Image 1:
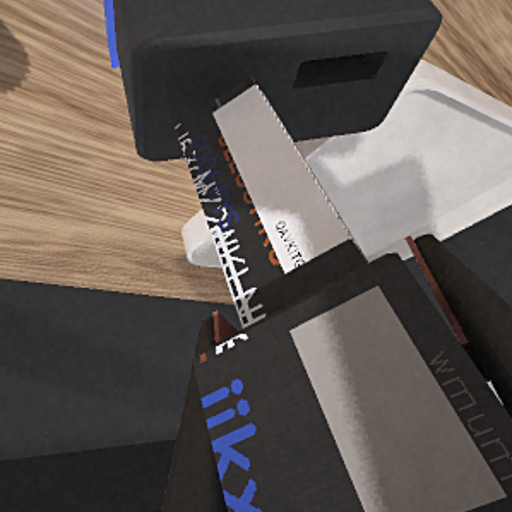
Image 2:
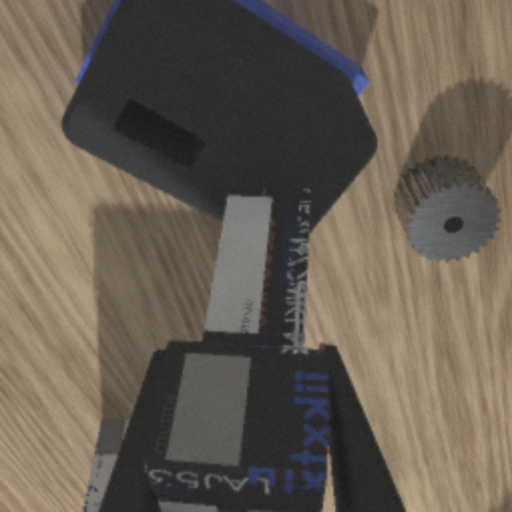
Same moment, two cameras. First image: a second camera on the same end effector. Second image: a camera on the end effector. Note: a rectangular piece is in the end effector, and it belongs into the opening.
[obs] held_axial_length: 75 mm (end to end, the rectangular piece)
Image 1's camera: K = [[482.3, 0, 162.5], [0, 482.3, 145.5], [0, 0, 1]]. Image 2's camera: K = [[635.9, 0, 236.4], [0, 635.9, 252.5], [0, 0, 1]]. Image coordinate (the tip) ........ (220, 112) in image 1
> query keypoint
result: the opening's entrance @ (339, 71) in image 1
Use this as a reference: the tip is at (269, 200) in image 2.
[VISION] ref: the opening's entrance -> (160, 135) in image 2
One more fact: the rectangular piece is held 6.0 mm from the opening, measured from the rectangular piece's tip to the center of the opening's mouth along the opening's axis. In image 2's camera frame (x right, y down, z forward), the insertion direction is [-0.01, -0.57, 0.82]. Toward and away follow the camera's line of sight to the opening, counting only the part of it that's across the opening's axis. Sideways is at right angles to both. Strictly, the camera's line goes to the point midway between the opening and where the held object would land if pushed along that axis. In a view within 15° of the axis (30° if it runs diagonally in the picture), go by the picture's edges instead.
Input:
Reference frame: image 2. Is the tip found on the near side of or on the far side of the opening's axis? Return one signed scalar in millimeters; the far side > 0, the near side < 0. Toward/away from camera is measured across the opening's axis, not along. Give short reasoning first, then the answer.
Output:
Image 2: tip at (269, 200), opening at (160, 135)
Image 1: tip at (220, 112), opening at (339, 71)
Let g be the gap along the axis, d the offset away from image 2's camera, and s the offset to the right in image 2
s ≈ 26.5 mm
In image 2 it looks 9.3 mm out along the axis: 0.42 g + 0.89 d - 0.18 s = 9.3
In image 1 it looks -4.7 mm out along the axis: 0.8 g - 0.59 d - 0.07 s = -4.7
Solving: g = 6.0 mm, d = 13.0 mm
Answer: 13.0
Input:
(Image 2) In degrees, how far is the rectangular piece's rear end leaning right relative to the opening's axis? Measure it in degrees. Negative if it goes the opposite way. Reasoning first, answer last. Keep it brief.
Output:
Tip at (269, 200)
50 mm back along its center line: (250, 376)
If it were straight, that would be at (285, 342)
The difference has a component of 30.0 px left
At about 5.48 px/mm, that's 30.0 / 5.48 = 5.5 mm
Its rear end leans asin(5.5 / 50) = 6° that way, so its tip points right
Answer: -6
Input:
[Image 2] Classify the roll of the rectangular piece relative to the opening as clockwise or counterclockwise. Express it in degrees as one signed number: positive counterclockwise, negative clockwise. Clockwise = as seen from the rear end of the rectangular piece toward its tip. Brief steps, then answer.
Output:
Across its tip, its midline runs from (229, 198) to (310, 201)
Matched to the opening, that would run from (235, 181) to (302, 218)
So it's rolled about 34° counterclockwise
Answer: 34
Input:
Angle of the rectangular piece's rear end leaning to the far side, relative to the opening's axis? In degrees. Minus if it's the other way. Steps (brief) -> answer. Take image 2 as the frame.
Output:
If it were straight, the rectangular piece would be seen about 30° from end-on
It's seen about 41° from end-on
Its rear end leans 41 - 30 = 11° to the far side, so its tip points to the near side
Answer: 11
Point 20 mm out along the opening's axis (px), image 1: (379, 139)
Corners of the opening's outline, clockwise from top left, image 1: (301, 62), (389, 51), (375, 79), (292, 90)
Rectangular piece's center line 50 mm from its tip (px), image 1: (320, 324)
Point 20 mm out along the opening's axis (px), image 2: (152, 175)
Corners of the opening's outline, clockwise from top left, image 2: (129, 98), (207, 142), (189, 170), (112, 128)
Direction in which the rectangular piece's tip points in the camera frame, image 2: [0.11, -0.71, 0.69]
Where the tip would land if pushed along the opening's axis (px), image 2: (268, 188)
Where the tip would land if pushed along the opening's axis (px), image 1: (213, 92)
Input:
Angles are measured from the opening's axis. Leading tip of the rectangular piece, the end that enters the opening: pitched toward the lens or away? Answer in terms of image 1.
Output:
Away
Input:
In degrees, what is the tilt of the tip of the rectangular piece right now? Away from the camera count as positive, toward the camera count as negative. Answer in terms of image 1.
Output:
+12°
